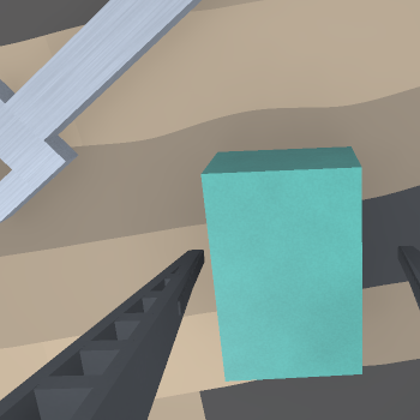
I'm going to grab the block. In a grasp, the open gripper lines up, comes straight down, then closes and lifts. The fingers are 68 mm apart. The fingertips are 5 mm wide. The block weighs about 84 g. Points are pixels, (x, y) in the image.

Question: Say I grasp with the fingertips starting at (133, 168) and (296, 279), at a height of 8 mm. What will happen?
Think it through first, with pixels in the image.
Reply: Way in: a finger hits the block at (302, 306).
Answer: A finger hits the block on the way in.
